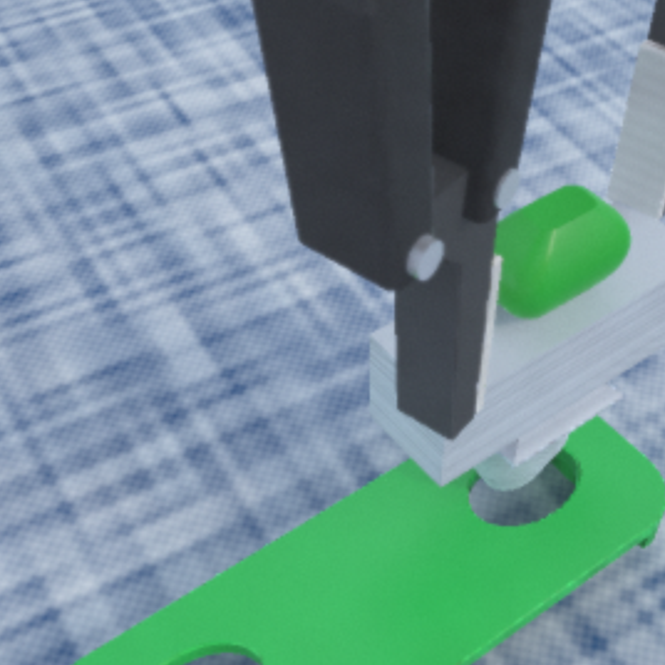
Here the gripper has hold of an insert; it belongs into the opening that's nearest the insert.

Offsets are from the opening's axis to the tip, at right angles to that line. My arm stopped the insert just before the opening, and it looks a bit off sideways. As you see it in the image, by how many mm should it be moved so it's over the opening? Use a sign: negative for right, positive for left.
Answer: -3 mm
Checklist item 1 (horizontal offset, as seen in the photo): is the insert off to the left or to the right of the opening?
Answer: Left
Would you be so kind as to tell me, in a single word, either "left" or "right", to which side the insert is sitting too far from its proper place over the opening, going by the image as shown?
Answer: left
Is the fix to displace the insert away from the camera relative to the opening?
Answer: No
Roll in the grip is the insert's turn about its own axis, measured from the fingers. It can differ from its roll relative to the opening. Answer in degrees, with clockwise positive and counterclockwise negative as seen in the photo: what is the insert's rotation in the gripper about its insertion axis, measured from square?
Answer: +15.0°
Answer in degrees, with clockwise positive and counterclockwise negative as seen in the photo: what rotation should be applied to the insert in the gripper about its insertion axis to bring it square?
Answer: -15.0°
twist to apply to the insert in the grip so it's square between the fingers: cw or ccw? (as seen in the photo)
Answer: ccw
